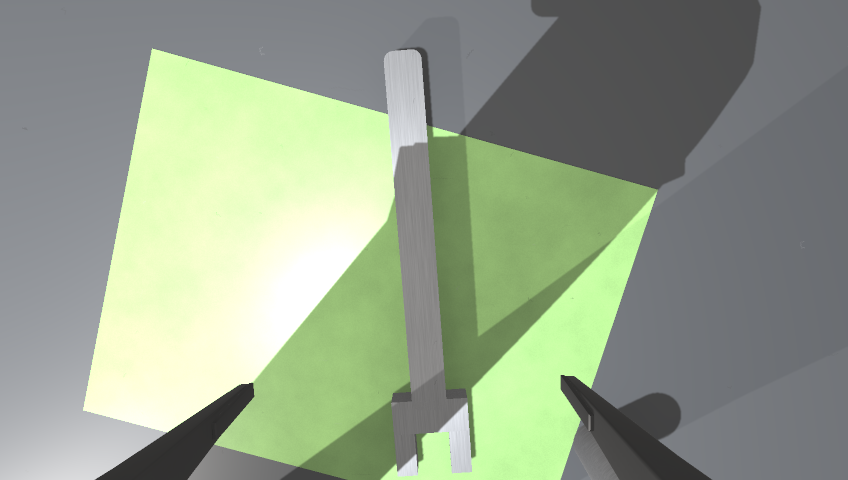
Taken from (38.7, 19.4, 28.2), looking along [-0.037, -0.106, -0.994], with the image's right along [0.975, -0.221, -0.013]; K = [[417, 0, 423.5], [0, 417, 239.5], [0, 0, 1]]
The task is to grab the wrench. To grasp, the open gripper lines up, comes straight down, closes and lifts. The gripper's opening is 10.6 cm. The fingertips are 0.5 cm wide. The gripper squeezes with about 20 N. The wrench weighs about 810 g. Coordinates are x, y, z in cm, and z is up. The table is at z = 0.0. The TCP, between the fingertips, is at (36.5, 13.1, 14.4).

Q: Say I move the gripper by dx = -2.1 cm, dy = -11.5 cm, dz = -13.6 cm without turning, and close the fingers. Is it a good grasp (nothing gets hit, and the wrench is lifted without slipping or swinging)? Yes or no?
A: No

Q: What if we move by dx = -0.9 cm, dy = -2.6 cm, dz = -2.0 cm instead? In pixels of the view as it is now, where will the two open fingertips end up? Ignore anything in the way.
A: (270, 431) and (534, 425)

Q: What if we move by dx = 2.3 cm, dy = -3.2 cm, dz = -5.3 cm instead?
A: (362, 389) and (585, 384)
